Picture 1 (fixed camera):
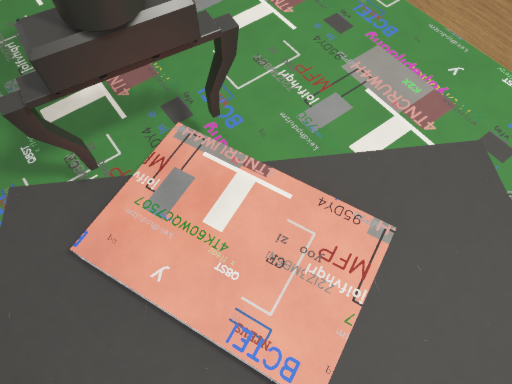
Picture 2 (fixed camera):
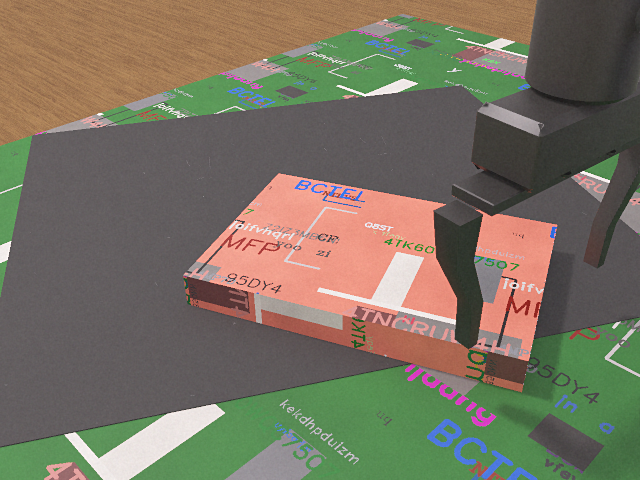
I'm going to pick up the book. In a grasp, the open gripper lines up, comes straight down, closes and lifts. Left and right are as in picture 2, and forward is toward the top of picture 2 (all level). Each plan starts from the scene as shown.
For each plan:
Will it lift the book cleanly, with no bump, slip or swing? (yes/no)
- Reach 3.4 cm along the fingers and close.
no
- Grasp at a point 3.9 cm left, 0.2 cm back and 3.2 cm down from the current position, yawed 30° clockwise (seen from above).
no
